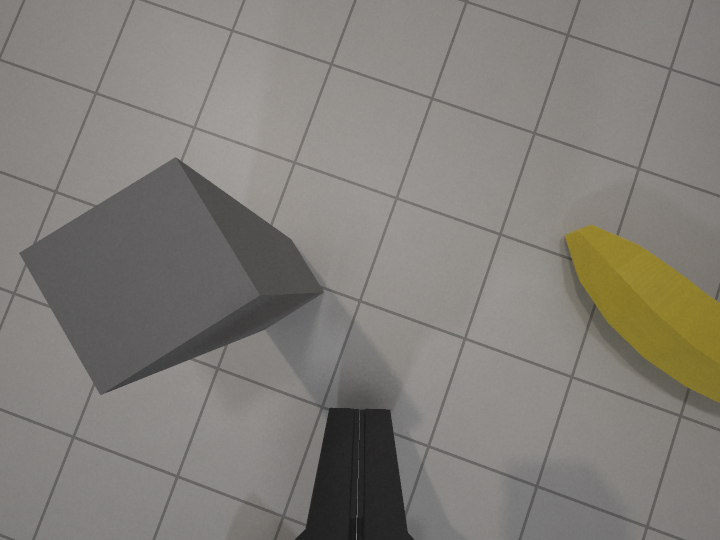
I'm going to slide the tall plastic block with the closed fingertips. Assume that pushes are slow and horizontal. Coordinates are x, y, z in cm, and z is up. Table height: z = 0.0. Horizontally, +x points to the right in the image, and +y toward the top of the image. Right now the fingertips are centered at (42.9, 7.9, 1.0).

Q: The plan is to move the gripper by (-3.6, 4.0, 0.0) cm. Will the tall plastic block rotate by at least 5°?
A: Yes

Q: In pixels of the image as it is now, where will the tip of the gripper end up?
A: (261, 314)

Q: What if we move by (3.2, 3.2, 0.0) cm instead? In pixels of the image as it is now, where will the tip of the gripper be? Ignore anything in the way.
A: (448, 337)

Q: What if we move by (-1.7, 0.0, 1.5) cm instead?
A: (303, 444)
